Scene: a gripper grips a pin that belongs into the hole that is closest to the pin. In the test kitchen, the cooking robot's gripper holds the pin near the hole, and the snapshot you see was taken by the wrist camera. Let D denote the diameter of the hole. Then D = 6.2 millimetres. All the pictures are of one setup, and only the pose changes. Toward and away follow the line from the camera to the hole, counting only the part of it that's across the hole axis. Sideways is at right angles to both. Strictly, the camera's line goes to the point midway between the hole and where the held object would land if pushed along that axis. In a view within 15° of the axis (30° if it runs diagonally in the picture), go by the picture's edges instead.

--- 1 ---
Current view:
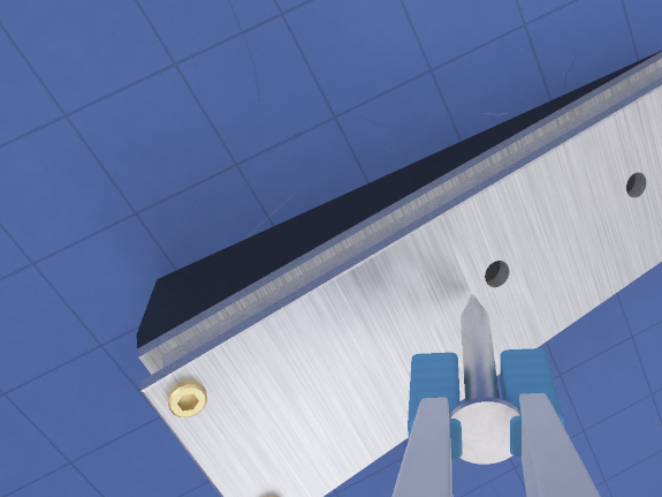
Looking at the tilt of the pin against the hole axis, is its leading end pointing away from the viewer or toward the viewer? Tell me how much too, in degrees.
15 degrees away

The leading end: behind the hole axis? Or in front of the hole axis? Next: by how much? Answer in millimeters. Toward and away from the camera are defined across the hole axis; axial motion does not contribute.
3.2 mm in front

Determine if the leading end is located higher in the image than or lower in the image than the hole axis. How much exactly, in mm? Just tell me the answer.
6.9 mm lower
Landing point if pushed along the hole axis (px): (469, 293)
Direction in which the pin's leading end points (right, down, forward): [-0.01, -0.42, 0.91]

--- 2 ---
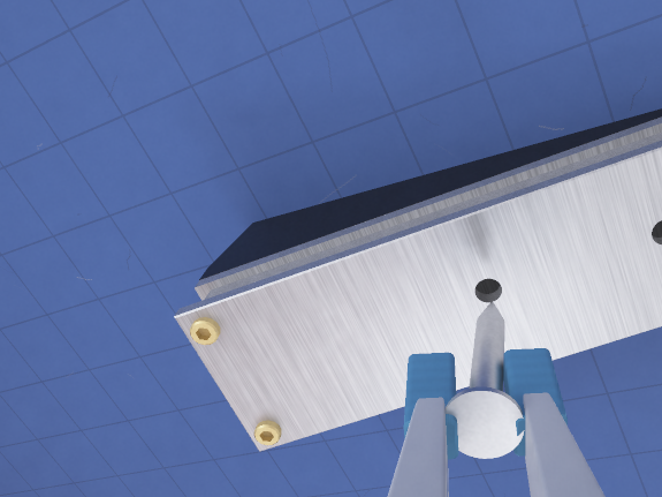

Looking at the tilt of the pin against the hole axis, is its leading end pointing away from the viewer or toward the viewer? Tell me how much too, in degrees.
4 degrees away

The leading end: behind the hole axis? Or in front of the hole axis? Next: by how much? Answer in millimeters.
1.3 mm in front

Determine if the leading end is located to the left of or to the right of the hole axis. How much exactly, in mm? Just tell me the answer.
0.4 mm right
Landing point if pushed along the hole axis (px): (489, 285)
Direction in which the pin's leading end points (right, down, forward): [0.10, -0.34, 0.93]

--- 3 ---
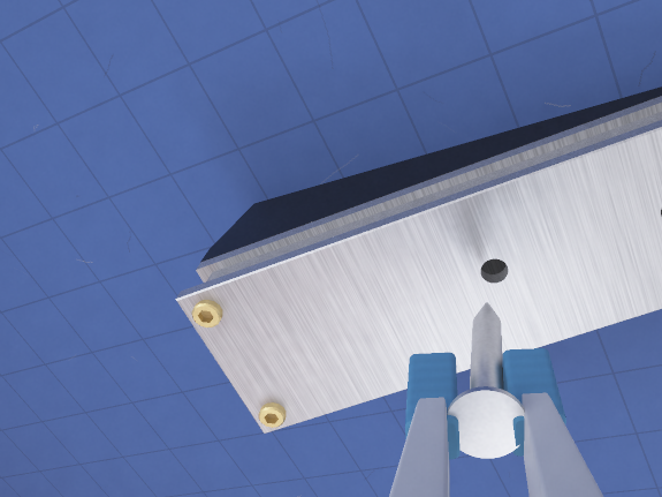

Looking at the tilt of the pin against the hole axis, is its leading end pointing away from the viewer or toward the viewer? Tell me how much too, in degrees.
6 degrees away

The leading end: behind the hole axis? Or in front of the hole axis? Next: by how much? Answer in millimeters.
3.3 mm behind

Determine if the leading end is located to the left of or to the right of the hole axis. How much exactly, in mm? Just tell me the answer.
2.6 mm left
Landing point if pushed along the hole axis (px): (484, 285)
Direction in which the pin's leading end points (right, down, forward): [0.06, -0.34, 0.94]

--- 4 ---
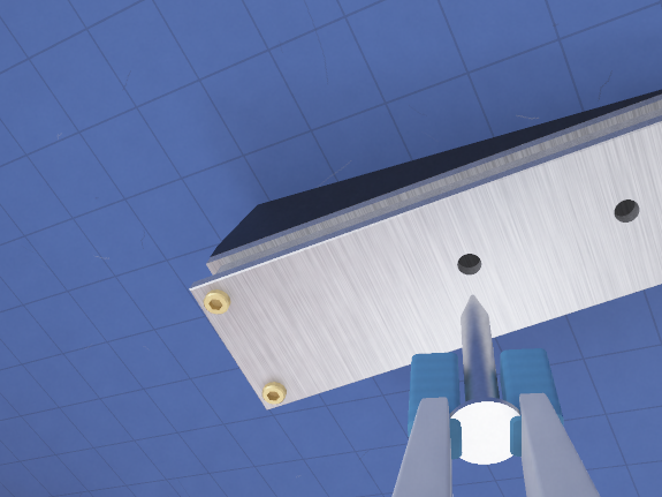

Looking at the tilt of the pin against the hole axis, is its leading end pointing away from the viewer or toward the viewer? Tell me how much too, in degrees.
0 degrees

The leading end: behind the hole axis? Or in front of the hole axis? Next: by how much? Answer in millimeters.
6.4 mm in front
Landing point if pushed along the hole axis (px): (467, 241)
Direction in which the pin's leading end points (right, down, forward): [-0.01, -0.42, 0.91]

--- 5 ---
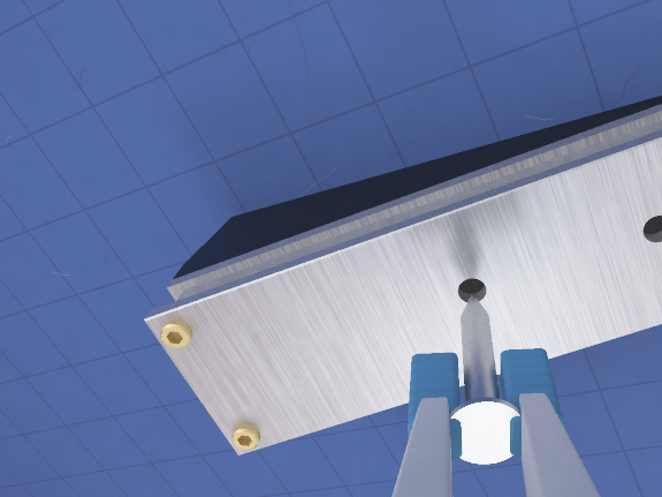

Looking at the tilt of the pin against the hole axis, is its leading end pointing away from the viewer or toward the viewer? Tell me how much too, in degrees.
0 degrees

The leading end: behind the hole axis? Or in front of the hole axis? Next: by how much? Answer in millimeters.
0.0 mm

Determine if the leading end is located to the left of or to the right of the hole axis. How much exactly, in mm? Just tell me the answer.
0.0 mm
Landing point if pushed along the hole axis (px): (472, 290)
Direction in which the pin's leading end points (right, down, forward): [-0.01, -0.42, 0.91]

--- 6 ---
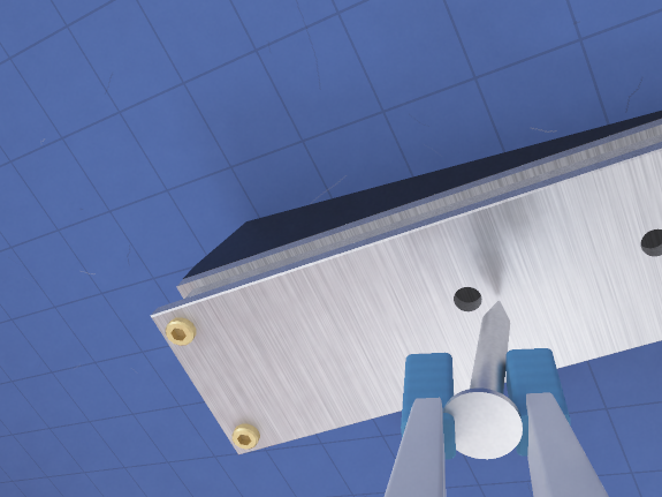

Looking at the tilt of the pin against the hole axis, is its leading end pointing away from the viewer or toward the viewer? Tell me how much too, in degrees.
2 degrees away

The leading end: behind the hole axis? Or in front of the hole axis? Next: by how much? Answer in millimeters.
0.2 mm in front

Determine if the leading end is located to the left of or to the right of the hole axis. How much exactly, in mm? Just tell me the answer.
6.6 mm right
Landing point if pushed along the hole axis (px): (498, 298)
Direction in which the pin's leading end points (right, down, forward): [0.14, -0.35, 0.92]

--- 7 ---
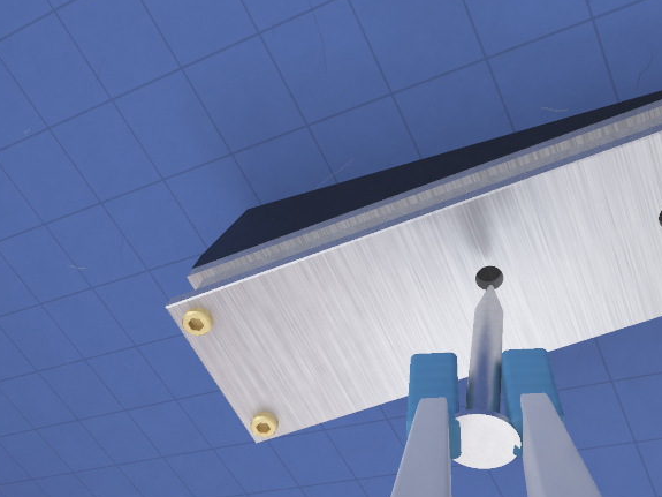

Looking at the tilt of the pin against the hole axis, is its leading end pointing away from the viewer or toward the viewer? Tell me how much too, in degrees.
6 degrees toward

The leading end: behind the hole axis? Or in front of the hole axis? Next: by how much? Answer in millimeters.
1.1 mm in front
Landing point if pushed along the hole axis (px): (489, 273)
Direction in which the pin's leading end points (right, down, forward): [0.10, -0.52, 0.85]

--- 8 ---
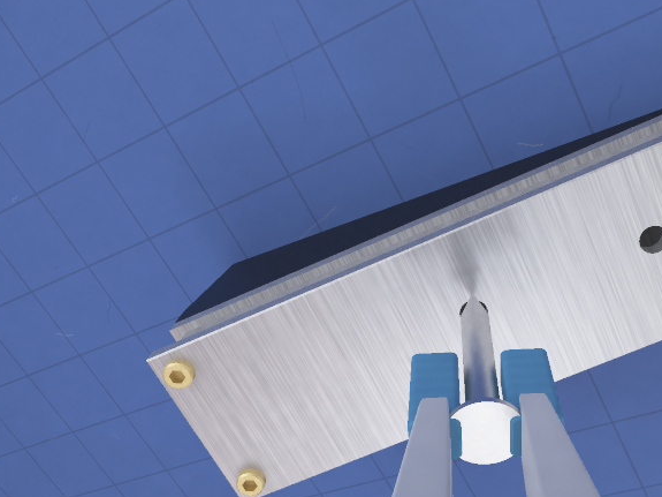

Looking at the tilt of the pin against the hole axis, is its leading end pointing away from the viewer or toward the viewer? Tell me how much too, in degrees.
6 degrees toward

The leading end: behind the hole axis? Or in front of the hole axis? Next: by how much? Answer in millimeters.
4.3 mm in front
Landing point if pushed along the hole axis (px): (472, 295)
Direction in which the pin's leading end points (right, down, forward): [-0.01, -0.42, 0.91]
